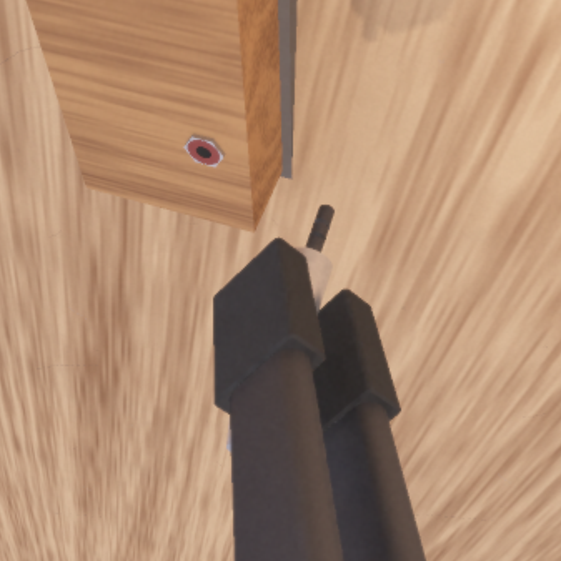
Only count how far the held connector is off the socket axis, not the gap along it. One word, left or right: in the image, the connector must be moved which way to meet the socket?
left
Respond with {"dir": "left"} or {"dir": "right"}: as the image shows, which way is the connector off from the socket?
{"dir": "right"}
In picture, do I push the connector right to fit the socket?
No
